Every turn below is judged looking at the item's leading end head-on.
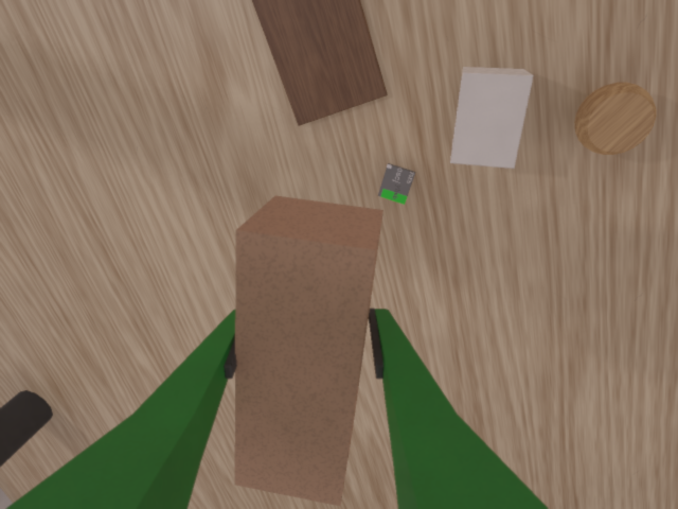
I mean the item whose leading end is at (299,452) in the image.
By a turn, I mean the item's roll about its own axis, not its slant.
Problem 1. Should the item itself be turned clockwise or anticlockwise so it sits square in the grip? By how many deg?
clockwise, 8°

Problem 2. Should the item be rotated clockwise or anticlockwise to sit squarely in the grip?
clockwise

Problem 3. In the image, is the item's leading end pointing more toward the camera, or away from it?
away
